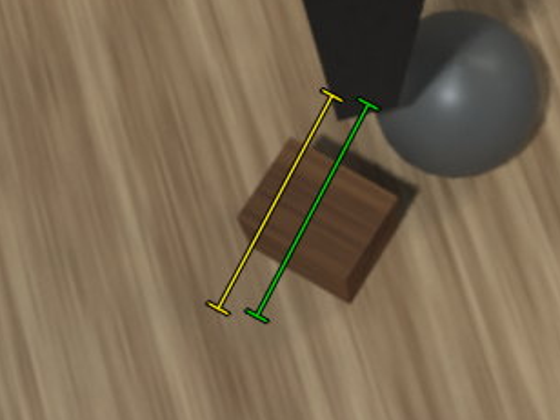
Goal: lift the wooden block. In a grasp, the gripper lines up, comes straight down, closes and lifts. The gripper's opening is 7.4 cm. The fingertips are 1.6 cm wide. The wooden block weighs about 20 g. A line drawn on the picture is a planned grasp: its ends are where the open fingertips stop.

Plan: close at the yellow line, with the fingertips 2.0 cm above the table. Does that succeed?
Yes
